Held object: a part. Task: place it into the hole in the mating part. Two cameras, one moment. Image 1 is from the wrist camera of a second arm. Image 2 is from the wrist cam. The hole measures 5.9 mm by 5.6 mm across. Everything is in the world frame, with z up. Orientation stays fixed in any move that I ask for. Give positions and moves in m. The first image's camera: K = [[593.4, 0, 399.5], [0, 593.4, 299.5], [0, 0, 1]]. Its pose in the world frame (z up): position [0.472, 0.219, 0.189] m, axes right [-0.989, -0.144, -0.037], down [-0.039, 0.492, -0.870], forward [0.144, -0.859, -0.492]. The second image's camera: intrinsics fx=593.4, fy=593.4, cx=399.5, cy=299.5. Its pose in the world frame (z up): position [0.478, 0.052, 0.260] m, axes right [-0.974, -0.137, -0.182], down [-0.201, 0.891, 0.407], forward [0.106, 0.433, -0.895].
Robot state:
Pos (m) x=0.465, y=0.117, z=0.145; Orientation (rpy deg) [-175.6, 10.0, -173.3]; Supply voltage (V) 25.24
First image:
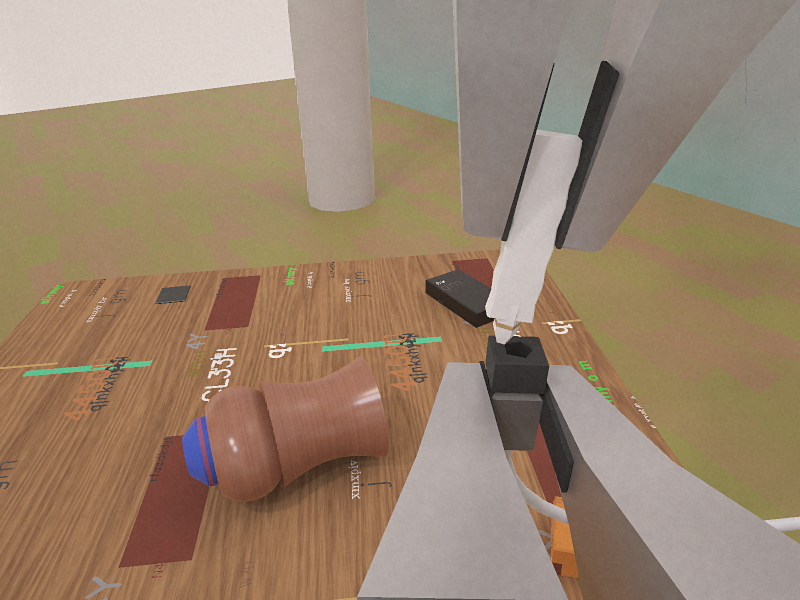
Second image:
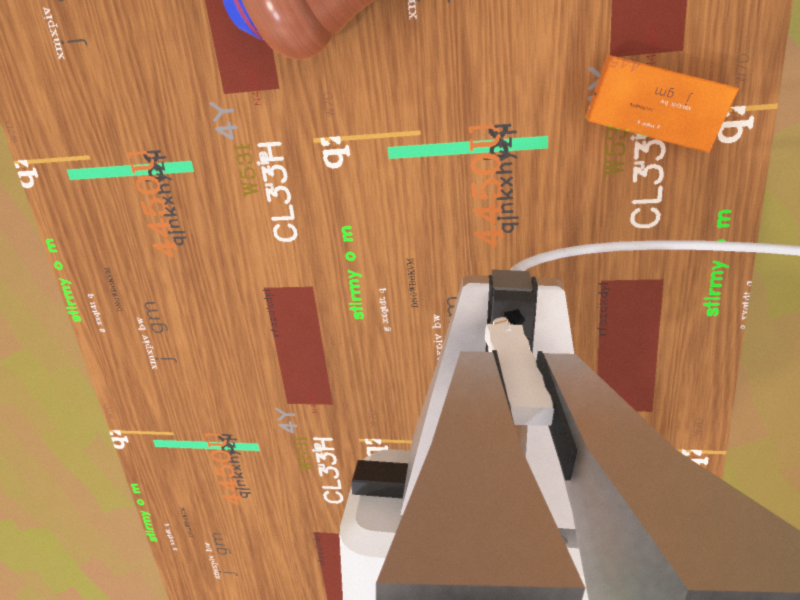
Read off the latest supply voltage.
25.24 V

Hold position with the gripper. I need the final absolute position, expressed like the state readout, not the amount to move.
x=0.465, y=0.117, z=0.145

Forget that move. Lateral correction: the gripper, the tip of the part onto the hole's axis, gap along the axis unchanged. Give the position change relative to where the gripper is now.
x=-0.003, y=0.000, z=0.000
